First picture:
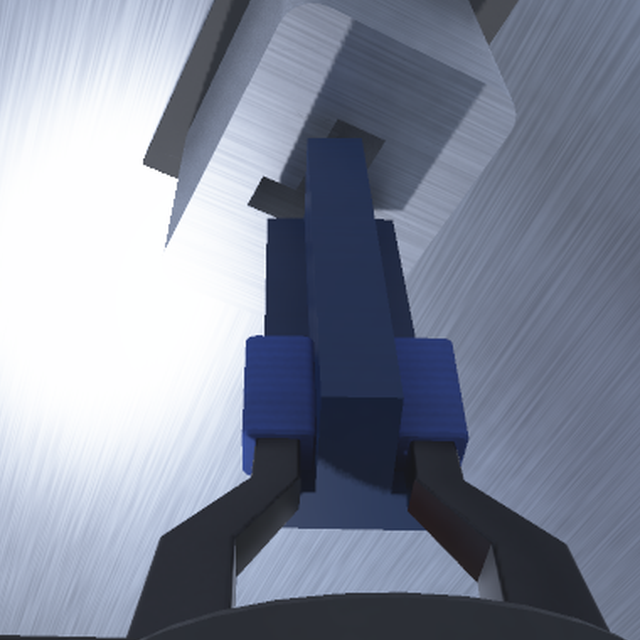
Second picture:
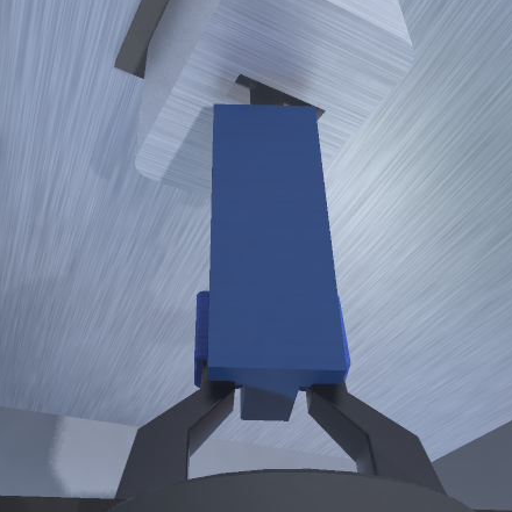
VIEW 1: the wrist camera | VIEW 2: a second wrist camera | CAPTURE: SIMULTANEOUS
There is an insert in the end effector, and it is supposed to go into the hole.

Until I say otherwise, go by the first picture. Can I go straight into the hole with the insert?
Not yet. Twist the insert 25 degrees clockwise, as seen from its back end. Then slide it straight in.
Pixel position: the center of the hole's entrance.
x=330, y=181
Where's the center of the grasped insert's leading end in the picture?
x=331, y=196
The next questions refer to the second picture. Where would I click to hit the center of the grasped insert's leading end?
x=260, y=142
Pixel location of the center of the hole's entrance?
x=258, y=127
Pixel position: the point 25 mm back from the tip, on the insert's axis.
x=262, y=206
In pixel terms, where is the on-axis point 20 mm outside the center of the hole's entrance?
x=261, y=174
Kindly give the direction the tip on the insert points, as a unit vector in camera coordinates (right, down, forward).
[0.03, -0.82, 0.57]
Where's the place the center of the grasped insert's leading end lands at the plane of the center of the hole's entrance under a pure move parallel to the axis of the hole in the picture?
x=259, y=127
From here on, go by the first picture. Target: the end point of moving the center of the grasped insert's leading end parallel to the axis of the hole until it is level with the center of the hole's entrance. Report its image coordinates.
x=330, y=180
